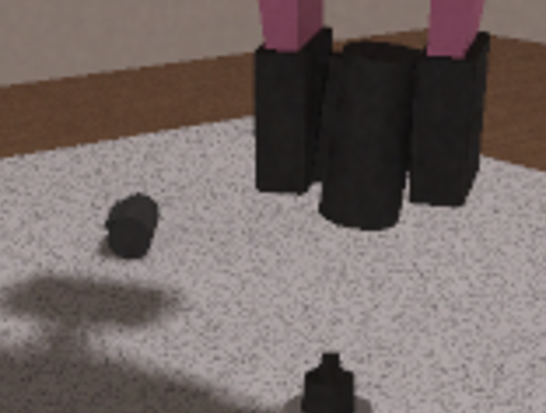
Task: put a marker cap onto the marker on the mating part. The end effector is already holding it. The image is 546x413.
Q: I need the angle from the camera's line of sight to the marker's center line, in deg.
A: 67 degrees
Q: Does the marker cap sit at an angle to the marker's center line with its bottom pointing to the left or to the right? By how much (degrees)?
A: left, 6 degrees
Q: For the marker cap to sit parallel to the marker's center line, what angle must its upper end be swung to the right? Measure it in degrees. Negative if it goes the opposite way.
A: -6
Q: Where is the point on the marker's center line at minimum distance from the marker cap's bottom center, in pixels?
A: [336, 211]
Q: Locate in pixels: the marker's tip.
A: [330, 354]
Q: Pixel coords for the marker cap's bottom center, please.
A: [358, 215]
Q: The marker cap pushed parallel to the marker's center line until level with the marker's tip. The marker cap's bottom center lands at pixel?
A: [351, 360]
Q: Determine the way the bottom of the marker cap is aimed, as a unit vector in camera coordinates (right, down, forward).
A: [-0.09, 0.84, 0.53]
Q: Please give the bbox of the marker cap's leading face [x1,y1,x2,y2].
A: [318, 201, 398, 231]
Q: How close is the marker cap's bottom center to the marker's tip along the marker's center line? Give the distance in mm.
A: 30 mm
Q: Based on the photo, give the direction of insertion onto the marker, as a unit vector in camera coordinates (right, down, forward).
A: [0.02, 0.88, 0.47]
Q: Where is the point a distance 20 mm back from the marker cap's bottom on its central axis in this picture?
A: [376, 111]
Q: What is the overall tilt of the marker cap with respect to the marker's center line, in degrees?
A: 7 degrees
